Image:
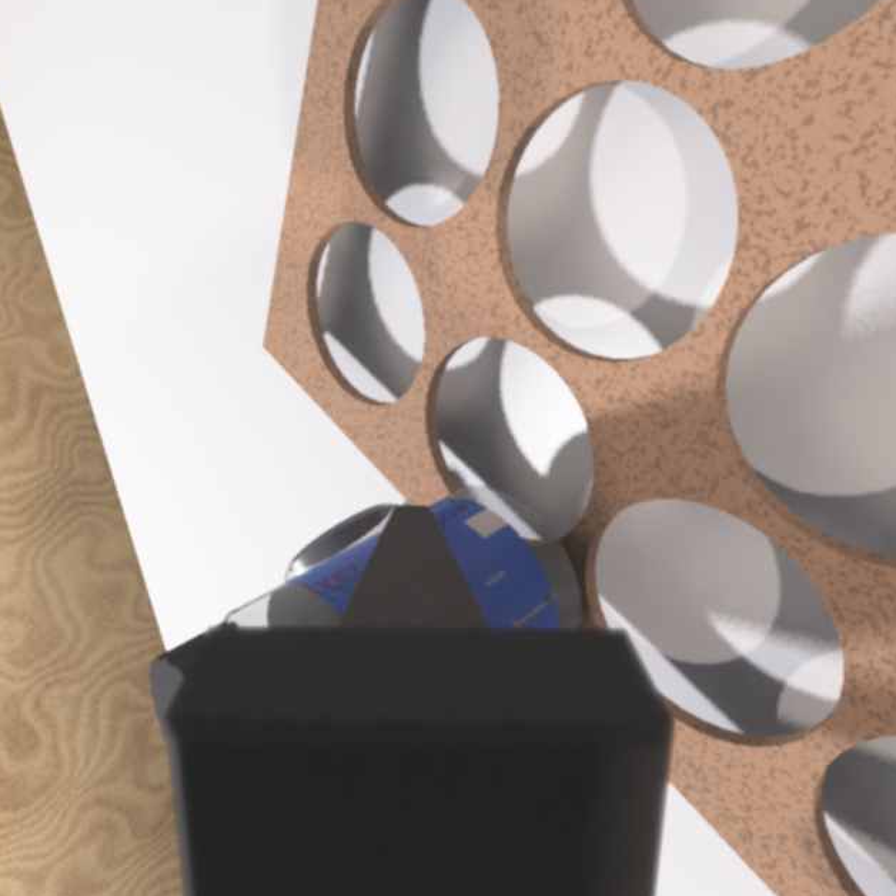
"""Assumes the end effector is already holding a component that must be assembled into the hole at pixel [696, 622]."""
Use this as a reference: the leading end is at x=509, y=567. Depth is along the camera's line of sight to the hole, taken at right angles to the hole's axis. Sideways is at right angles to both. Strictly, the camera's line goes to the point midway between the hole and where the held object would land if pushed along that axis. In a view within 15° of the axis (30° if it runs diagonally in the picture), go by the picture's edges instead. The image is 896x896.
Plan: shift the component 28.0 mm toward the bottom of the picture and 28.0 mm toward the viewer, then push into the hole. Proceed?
Yes. It's already straight, so go ahead.
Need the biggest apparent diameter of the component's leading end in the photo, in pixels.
170 px
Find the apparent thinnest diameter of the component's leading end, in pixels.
104 px
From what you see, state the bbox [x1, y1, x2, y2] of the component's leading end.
[449, 491, 578, 643]
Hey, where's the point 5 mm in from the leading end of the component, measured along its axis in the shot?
x=493, y=577
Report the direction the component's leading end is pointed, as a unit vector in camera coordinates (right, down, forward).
[0.75, -0.30, 0.59]
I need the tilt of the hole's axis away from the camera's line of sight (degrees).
40.8°
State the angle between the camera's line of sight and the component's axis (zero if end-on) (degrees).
50.8°
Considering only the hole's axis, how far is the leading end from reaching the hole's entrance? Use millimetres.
3.8 mm
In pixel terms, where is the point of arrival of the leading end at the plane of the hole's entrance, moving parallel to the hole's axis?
x=520, y=560
